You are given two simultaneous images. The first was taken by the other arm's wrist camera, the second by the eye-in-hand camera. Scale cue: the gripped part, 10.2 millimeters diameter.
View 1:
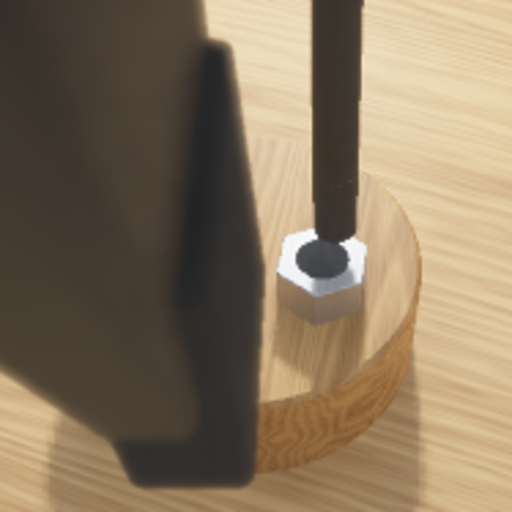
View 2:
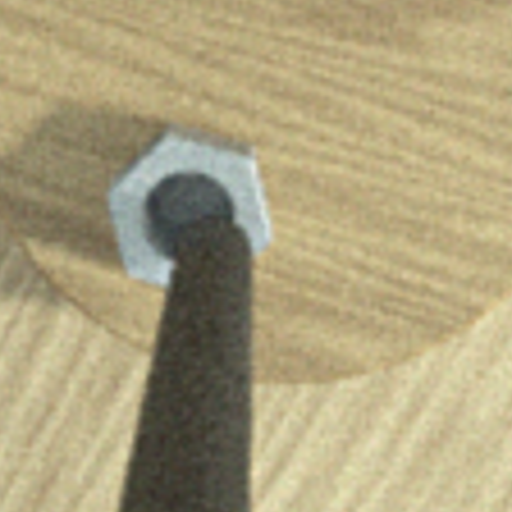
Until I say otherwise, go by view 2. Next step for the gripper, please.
Shift the gripped part 3.6 mm left and 3.4 mm up in the image. Then slide it straight in.
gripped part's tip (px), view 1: [335, 227]
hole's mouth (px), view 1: [322, 258]
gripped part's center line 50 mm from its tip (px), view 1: [336, 59]
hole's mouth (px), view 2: [188, 218]
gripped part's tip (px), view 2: [214, 253]
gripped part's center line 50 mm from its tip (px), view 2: [203, 348]
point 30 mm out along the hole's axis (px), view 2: [176, 268]
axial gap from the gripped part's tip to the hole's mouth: 6.5 mm
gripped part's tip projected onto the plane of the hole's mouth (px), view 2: [215, 243]
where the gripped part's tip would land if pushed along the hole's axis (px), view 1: [334, 245]
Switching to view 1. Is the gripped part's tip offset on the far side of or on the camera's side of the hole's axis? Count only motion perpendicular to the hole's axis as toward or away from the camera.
far side
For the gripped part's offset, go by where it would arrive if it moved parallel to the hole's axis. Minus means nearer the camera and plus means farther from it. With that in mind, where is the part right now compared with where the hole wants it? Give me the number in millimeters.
+4.2 mm
